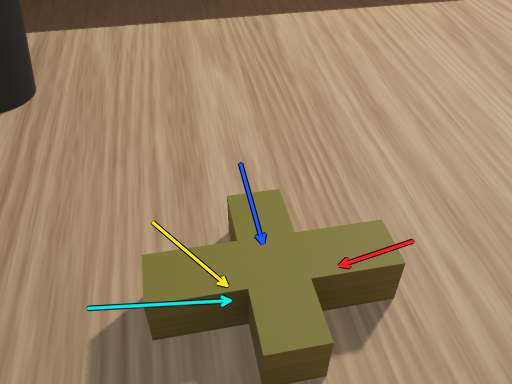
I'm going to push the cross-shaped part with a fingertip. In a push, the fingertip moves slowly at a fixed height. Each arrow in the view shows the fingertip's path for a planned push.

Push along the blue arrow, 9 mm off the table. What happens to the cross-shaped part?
It slides along with almost no turn.

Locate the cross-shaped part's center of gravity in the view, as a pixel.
[272, 277]
